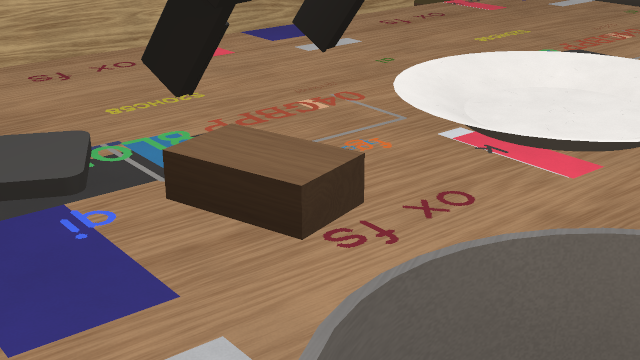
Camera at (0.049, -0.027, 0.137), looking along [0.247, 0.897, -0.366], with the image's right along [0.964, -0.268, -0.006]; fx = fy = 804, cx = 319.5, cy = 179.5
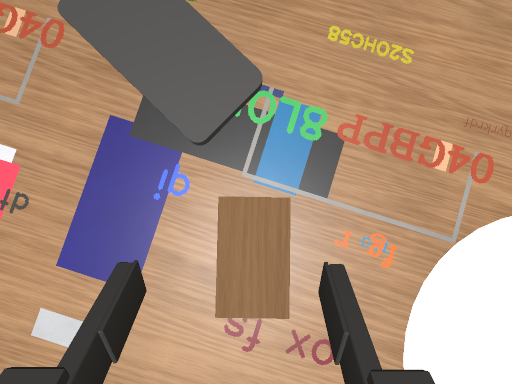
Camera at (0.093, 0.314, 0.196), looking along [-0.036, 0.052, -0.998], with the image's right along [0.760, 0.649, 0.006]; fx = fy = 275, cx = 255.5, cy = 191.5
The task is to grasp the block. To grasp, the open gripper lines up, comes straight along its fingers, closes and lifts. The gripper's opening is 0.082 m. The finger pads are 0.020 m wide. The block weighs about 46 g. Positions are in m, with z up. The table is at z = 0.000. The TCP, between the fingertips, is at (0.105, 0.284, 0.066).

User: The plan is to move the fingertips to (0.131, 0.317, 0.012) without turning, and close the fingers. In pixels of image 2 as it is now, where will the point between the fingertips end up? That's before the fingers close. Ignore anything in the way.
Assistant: (299, 243)

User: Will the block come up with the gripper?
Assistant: No.
